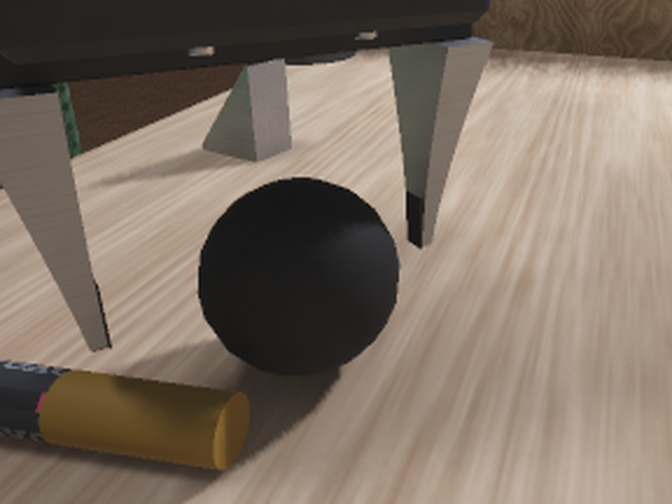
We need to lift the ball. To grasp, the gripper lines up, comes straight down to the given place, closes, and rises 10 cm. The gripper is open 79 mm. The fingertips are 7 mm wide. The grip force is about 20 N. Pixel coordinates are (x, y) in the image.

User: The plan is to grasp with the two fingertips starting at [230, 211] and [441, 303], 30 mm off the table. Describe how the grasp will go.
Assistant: It's held firmly, and lifts cleanly.
